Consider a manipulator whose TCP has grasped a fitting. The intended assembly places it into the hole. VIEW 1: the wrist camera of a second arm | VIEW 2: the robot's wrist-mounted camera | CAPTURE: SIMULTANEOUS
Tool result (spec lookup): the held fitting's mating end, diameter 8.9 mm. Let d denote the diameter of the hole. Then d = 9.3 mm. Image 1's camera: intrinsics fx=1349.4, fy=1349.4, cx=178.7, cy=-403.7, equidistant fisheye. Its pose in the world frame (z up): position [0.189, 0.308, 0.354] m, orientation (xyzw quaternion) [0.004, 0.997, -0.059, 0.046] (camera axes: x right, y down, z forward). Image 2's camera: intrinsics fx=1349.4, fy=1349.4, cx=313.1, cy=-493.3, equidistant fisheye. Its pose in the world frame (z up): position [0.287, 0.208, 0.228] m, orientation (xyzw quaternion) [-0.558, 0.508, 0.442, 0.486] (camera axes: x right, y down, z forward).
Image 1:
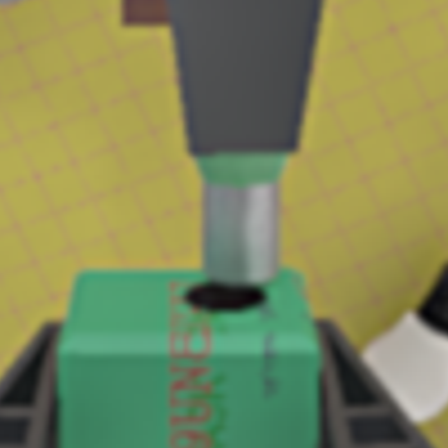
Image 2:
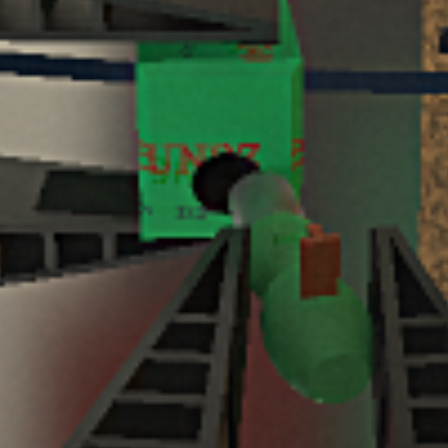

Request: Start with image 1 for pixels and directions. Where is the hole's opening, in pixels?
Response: [225, 296]

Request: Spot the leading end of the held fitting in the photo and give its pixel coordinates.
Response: [240, 273]

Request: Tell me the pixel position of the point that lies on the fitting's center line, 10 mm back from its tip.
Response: [240, 192]

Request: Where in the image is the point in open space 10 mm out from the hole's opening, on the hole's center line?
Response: [225, 217]

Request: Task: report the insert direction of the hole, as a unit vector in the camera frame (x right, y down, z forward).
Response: [0.00, 1.00, -0.09]

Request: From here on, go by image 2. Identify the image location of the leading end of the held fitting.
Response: [260, 198]

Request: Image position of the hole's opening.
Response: [228, 183]

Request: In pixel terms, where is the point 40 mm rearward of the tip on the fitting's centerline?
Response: [333, 370]

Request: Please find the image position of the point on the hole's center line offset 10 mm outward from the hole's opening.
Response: [232, 221]

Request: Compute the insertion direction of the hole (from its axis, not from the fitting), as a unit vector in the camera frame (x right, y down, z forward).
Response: [-0.11, -0.01, 0.99]

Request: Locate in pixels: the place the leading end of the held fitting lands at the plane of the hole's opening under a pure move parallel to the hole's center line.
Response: [259, 194]

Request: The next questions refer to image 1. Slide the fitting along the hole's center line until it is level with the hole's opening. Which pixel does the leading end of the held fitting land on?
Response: [240, 281]

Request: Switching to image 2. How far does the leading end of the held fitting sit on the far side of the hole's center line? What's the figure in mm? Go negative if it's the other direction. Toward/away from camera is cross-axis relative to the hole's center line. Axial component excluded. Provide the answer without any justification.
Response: 2.3

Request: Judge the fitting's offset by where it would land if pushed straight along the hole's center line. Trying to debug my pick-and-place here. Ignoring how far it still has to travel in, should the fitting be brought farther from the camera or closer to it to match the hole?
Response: Closer

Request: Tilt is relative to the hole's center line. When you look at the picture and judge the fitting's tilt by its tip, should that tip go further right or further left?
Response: The tip should go further right.

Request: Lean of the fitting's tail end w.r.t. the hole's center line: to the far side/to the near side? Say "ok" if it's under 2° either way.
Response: ok

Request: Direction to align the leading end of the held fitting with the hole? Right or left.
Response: Left

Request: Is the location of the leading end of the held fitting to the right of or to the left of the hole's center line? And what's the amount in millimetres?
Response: Right, 4.0 mm

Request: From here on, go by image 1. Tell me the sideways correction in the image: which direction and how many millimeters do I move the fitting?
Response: Left, 1.7 mm

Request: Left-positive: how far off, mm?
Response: -1.7 mm
